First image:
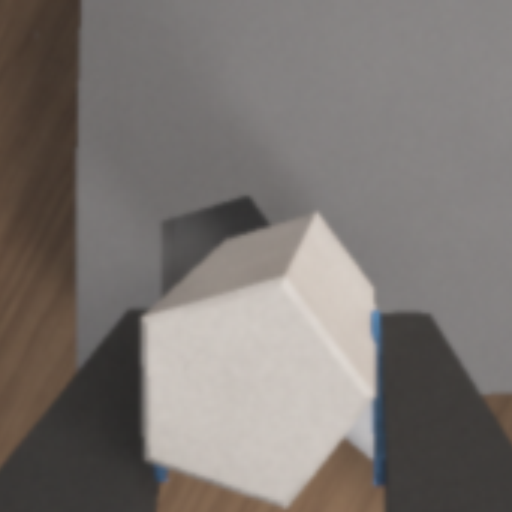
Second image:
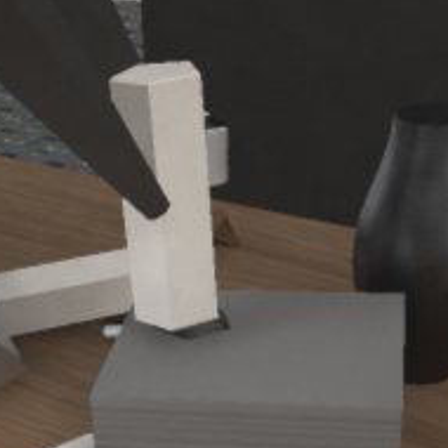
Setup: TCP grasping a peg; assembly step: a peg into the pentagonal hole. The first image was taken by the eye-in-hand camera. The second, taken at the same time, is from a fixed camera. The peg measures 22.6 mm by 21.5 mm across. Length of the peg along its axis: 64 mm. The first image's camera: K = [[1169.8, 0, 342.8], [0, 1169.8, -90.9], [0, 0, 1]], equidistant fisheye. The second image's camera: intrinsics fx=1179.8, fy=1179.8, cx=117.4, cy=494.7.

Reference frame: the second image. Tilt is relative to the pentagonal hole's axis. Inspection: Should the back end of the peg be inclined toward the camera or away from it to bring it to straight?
The back end should be inclined 2° toward the camera.
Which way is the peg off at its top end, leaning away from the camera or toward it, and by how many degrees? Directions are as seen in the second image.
Away from the camera, 2°
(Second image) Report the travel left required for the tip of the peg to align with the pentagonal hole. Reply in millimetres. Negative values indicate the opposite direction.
-3.8
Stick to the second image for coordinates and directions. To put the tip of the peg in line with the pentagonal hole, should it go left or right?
right
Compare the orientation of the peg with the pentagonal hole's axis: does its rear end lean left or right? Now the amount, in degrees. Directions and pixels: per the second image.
3° left
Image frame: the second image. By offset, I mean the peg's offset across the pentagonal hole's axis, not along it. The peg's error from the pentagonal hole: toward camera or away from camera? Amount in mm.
Toward camera, 10.1 mm.
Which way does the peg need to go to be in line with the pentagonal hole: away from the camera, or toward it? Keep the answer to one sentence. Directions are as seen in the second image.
It needs to go away from the camera.
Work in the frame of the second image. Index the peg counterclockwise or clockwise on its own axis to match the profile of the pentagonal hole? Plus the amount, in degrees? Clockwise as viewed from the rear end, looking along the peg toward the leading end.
0°
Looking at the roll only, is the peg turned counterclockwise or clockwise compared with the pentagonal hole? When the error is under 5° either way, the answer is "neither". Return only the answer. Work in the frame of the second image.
neither
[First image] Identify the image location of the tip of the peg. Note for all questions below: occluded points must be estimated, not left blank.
(291, 288)
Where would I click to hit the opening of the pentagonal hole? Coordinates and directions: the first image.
(224, 268)
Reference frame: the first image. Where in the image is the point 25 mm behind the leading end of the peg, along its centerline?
(278, 318)
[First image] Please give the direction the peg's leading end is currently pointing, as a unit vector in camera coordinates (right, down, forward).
[0.02, 0.16, 0.99]
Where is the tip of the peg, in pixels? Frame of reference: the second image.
(178, 314)
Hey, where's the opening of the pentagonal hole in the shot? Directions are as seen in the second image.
(192, 322)
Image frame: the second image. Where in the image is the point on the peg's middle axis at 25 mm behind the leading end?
(170, 226)
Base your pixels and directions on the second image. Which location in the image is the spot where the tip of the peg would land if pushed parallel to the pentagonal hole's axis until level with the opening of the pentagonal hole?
(179, 338)
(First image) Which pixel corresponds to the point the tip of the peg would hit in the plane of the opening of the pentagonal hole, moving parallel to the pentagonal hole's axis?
(293, 283)
